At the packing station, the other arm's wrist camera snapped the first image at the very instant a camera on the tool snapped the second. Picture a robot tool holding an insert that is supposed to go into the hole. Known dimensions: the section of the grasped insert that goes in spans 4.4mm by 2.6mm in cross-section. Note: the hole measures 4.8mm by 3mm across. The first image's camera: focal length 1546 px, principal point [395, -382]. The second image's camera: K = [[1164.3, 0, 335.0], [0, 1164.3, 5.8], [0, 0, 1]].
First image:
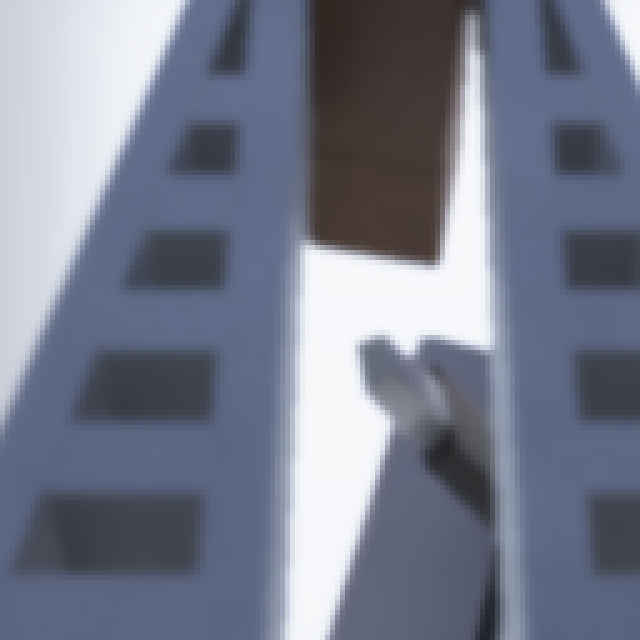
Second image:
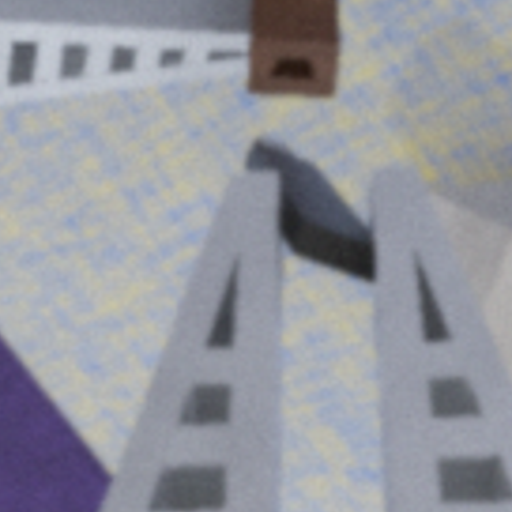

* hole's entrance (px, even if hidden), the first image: [388, 193]
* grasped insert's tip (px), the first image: [374, 359]
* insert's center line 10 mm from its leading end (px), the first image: [455, 437]
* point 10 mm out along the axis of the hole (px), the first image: [383, 300]
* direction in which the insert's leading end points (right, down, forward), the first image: [-0.54, -0.73, -0.42]
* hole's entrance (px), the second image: [293, 69]
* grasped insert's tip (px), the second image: [269, 150]
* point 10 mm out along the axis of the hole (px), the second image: [292, 132]
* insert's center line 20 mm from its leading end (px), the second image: [301, 196]
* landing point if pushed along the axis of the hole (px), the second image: [271, 68]
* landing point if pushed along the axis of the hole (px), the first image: [379, 223]
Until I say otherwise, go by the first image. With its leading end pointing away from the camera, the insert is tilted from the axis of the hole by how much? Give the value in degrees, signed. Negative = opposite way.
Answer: -3
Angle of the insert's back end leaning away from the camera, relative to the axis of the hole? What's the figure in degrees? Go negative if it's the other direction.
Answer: 3
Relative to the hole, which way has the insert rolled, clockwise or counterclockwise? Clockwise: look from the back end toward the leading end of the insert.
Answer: clockwise
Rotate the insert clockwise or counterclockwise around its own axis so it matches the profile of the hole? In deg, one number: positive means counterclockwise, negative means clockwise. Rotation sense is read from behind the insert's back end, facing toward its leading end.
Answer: 22
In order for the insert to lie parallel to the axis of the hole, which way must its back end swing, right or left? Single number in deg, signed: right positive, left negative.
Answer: -35
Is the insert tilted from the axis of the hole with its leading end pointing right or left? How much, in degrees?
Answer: 35 deg left
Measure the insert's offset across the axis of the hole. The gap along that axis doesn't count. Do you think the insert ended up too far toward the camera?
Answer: Yes
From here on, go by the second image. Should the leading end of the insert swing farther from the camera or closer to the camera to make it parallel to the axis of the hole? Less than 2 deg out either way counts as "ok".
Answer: closer
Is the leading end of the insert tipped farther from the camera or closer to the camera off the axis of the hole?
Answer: farther
